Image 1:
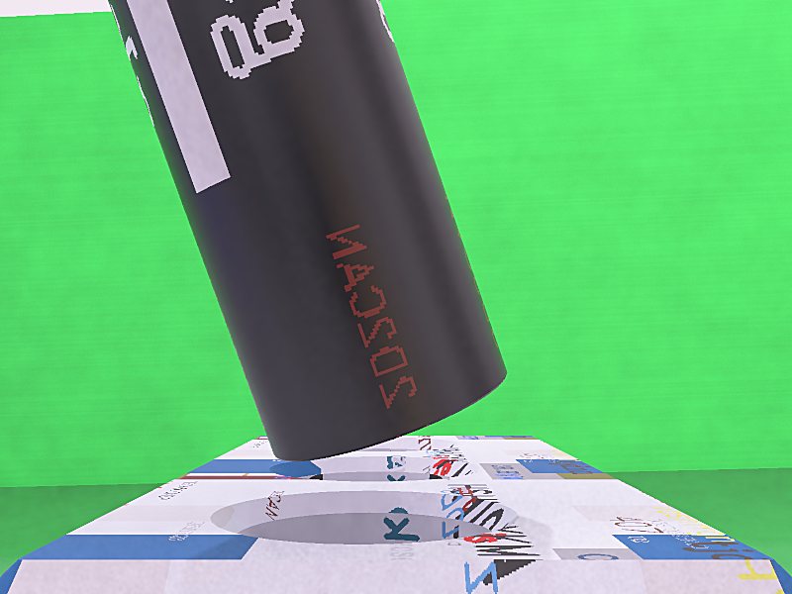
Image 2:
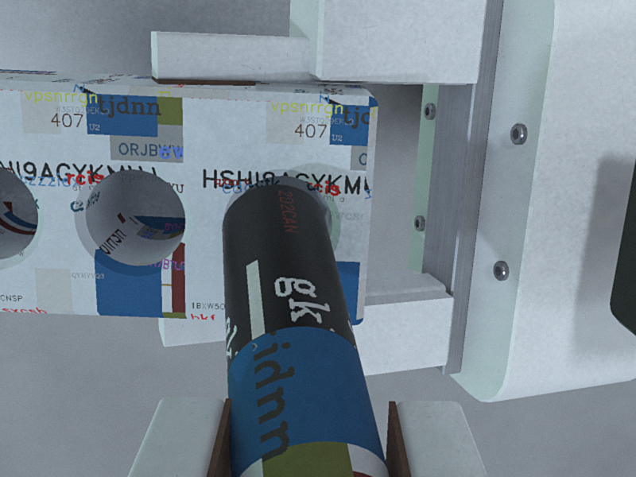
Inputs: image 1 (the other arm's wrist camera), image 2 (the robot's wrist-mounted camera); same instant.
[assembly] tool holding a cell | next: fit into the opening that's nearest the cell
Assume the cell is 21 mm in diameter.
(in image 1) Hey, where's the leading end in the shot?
[391, 413]
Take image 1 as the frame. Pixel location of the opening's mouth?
[365, 512]
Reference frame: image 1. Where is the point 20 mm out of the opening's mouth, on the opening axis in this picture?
[365, 274]
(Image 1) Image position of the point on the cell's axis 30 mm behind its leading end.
[272, 77]
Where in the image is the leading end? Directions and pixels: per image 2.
[274, 227]
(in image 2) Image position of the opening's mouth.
[282, 226]
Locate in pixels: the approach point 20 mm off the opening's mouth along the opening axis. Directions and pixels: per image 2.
[276, 256]
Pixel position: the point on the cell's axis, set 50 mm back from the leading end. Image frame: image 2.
[302, 428]
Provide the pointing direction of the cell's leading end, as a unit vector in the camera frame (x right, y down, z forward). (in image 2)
[-0.13, -0.59, 0.79]
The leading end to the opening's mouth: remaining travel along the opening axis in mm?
8.1 mm
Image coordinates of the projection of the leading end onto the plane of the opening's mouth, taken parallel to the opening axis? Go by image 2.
[276, 216]
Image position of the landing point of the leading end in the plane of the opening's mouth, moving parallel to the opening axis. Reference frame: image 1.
[391, 510]
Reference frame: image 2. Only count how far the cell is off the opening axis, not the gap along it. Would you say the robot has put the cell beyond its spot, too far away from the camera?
No
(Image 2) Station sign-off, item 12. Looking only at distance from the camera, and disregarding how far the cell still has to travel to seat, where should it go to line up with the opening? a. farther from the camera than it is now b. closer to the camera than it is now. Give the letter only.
a
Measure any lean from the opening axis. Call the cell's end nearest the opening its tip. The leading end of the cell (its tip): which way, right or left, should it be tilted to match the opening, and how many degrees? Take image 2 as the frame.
Right, 11°
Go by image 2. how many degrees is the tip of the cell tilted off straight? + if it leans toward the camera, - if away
+18°
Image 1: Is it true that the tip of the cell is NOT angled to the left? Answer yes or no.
yes
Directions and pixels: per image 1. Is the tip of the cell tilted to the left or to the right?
The tip is tilted to the right.
